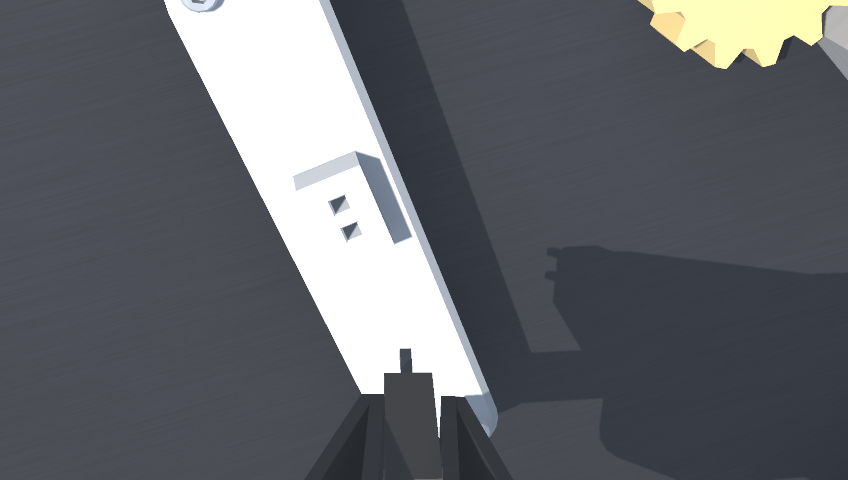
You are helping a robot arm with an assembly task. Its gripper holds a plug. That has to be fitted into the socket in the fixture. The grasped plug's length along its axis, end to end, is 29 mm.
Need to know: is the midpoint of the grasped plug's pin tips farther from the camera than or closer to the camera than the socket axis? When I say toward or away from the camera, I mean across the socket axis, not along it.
Farther
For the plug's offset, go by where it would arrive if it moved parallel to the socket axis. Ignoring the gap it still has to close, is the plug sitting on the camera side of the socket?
No
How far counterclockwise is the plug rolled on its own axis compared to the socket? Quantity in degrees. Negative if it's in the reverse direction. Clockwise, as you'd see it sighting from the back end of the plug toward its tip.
-21
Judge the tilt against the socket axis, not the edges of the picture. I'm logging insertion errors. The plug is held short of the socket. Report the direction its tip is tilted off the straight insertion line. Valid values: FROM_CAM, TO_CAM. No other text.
FROM_CAM
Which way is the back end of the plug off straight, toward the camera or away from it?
Toward the camera, by 4°.
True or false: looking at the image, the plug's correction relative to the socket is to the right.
False
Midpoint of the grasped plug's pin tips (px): (404, 368)
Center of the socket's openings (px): (346, 219)
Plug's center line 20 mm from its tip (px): (410, 465)
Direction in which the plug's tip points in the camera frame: [-0.05, -0.46, 0.89]
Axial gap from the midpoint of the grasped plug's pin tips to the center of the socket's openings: 24 mm
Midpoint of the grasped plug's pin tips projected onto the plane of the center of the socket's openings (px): (376, 275)
